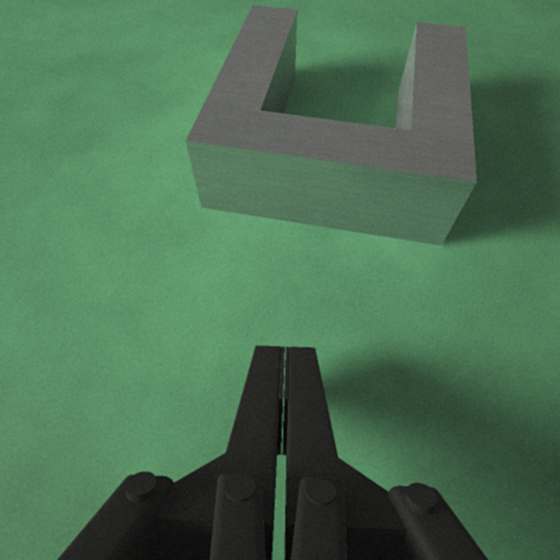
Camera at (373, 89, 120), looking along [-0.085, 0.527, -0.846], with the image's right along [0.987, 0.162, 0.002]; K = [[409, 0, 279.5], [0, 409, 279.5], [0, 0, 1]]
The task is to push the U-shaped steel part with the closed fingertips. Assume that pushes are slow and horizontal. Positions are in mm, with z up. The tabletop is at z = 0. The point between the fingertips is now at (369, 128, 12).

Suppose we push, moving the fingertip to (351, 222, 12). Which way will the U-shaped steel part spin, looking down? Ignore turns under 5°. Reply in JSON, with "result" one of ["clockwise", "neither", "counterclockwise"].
{"result": "clockwise"}

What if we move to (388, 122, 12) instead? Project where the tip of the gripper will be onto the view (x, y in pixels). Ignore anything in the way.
(353, 404)

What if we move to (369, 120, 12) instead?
(280, 398)
